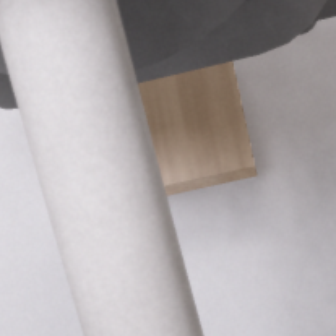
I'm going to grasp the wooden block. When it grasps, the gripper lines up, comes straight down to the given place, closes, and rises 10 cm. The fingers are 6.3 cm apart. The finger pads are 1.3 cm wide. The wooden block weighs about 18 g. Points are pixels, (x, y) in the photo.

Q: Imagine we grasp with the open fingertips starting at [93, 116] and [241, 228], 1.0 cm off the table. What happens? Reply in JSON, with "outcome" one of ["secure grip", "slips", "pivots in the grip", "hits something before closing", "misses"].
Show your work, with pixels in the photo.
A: Way in: clear.
The fingers overlap it by 1.1 cm from their tips.
They meet a corner or a slope.
That's too steep for friction to hold.
Answer: {"outcome": "slips"}
